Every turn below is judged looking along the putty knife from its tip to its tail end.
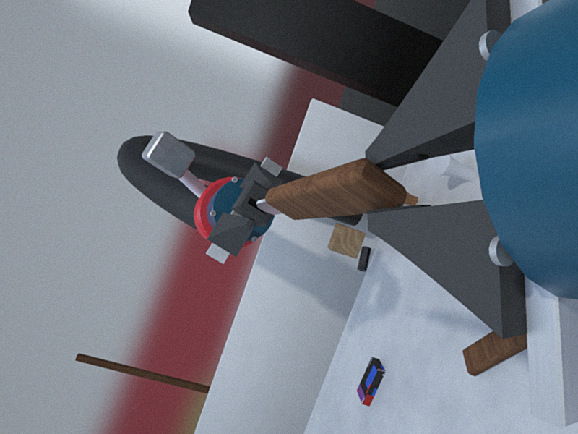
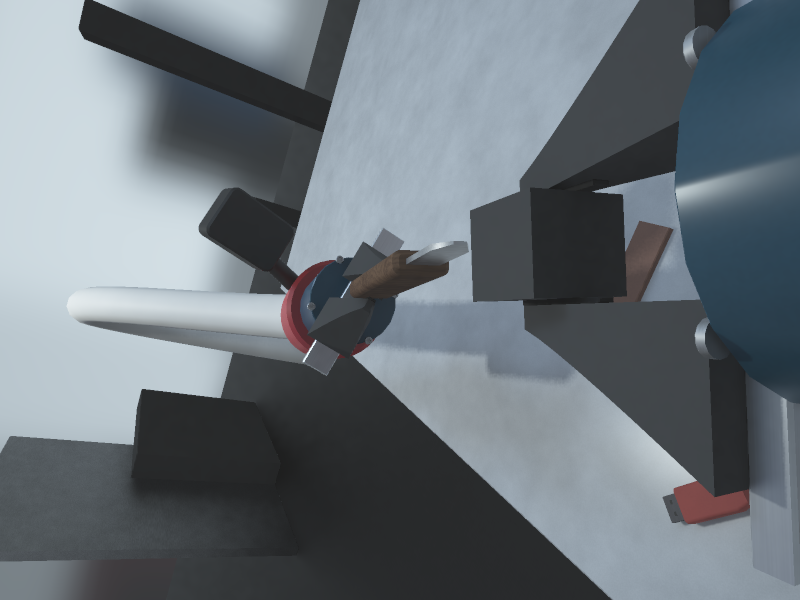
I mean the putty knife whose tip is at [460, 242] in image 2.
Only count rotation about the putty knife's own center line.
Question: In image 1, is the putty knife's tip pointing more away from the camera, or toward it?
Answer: away
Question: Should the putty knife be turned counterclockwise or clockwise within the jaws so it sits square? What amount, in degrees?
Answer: clockwise, 31 degrees
